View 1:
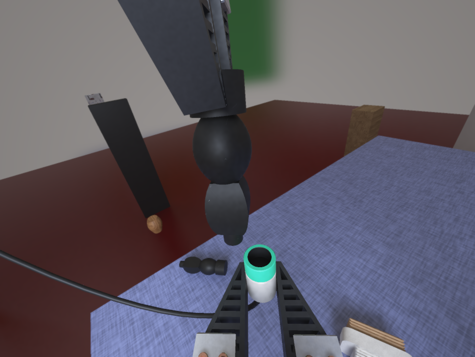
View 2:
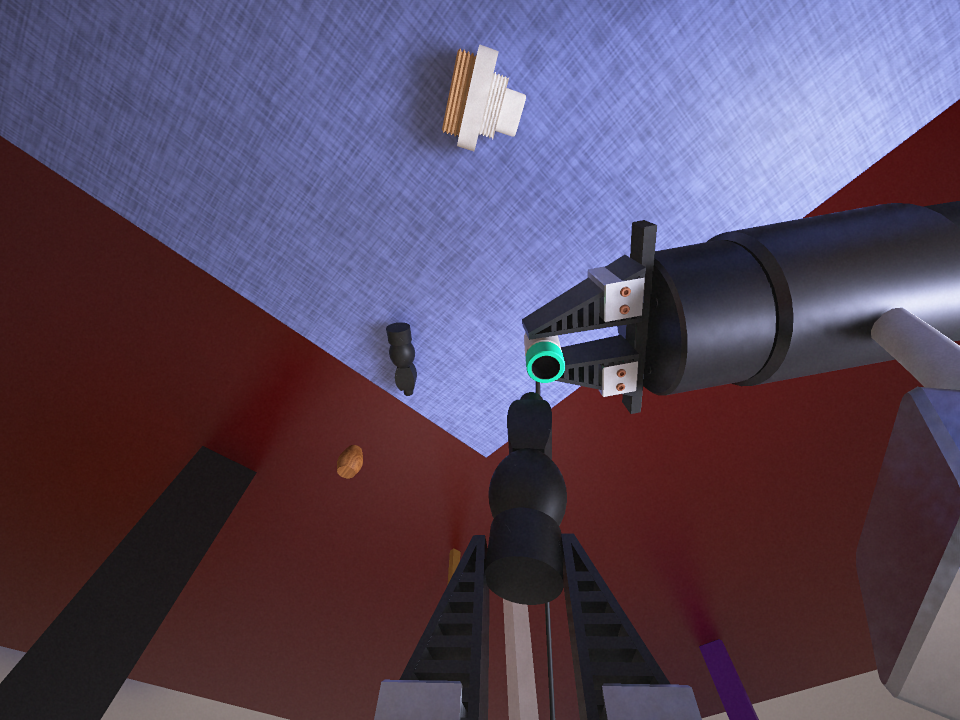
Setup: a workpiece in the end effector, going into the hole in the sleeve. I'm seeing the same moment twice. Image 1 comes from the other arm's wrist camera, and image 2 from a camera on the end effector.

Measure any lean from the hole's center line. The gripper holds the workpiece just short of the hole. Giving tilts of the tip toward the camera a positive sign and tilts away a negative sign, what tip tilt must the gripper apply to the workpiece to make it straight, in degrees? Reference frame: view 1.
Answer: -5°
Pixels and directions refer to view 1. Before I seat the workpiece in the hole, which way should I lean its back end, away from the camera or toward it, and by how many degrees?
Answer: Toward the camera, by 5 degrees.
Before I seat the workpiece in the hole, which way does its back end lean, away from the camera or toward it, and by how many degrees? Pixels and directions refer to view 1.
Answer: Away from the camera, by 5 degrees.
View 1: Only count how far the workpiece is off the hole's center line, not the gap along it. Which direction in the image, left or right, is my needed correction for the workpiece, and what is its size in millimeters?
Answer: Right, 12.2 mm
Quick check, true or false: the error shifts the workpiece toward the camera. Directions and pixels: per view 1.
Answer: False
